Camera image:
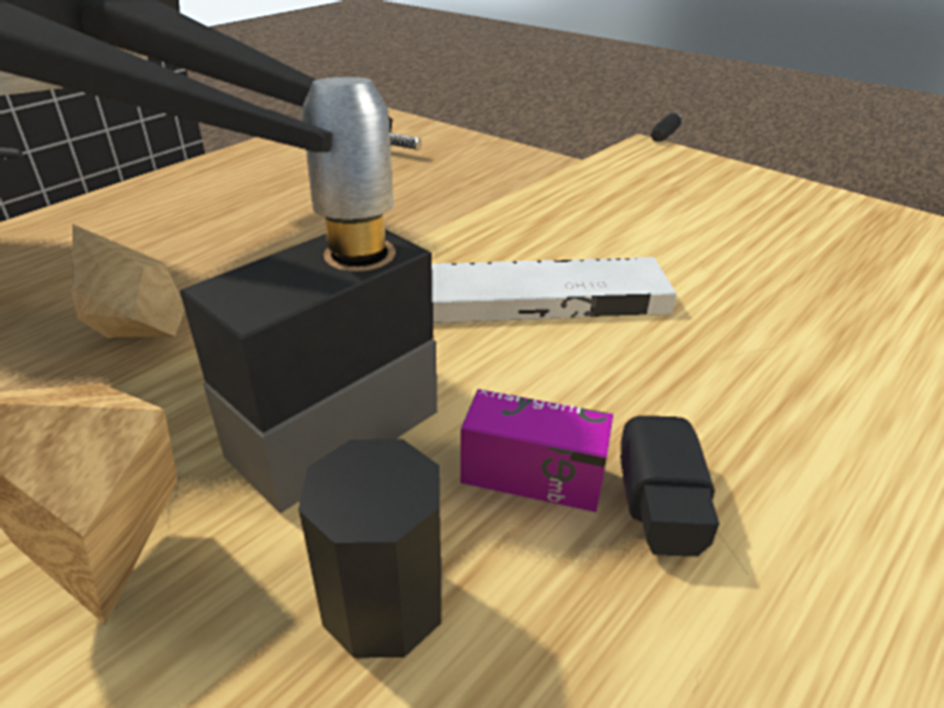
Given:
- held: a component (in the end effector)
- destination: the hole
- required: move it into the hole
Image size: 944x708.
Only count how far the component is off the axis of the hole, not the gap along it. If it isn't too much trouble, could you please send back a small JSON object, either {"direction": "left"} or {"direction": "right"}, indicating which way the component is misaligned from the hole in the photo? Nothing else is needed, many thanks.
{"direction": "left"}
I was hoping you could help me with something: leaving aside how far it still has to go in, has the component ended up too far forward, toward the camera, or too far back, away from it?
forward
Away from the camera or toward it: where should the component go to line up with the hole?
Away from it
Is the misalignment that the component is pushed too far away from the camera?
No
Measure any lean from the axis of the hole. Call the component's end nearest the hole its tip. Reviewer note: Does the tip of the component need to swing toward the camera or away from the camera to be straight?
The tip needs to swing 8° away from the camera.
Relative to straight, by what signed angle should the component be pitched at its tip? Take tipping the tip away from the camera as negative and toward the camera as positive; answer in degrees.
-8°
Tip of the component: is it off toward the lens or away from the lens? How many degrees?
Toward the lens, 8°
